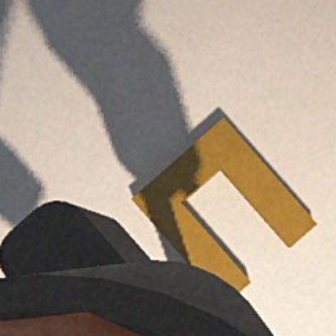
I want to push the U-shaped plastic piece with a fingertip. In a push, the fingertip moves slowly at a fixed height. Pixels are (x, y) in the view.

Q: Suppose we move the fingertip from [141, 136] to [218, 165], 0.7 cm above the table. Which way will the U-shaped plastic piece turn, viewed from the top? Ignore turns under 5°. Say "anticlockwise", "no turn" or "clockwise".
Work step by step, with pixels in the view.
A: In the view, it goes mostly right.
The center of mass is at [218, 206].
The push's line passes above the center of mass.
Pushing right, above the center of mass, turns it clockwise.
Answer: clockwise
